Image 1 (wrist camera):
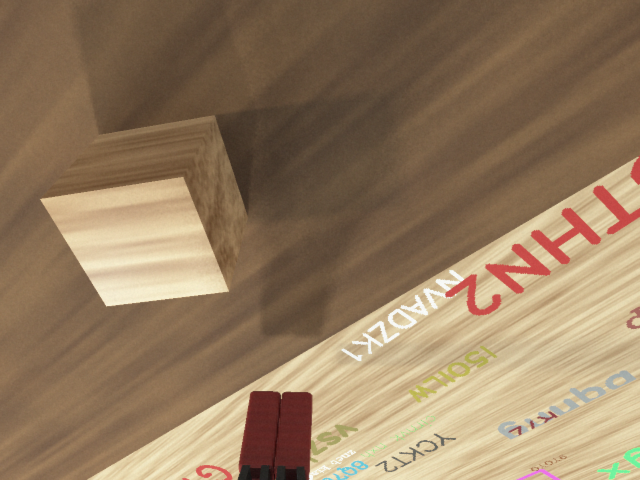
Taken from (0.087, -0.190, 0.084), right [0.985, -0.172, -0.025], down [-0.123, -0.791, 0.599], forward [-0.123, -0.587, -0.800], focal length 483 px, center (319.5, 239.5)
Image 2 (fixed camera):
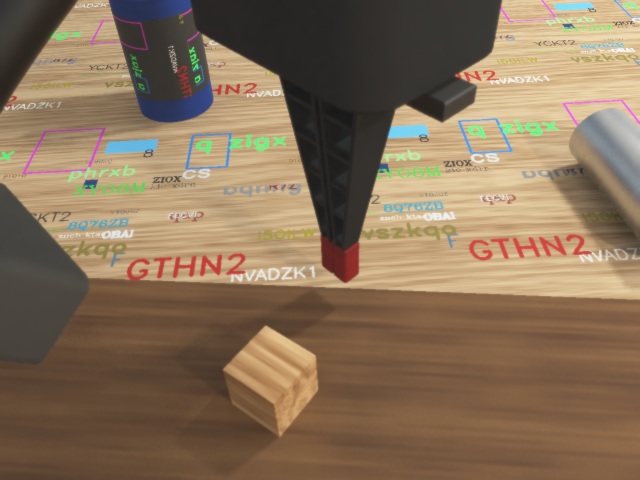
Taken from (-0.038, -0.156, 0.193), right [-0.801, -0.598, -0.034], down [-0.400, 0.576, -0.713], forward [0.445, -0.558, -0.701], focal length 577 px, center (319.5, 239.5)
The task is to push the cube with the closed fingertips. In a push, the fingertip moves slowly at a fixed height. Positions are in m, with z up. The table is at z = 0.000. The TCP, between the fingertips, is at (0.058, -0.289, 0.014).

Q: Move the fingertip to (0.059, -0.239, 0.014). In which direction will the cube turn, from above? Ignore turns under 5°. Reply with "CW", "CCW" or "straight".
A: CCW
